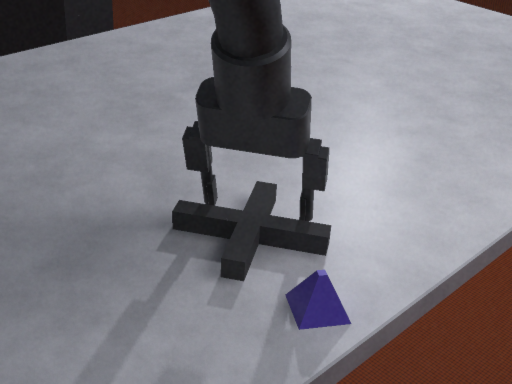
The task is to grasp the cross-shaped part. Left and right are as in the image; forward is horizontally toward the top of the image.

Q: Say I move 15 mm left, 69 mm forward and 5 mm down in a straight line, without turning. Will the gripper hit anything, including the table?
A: No.
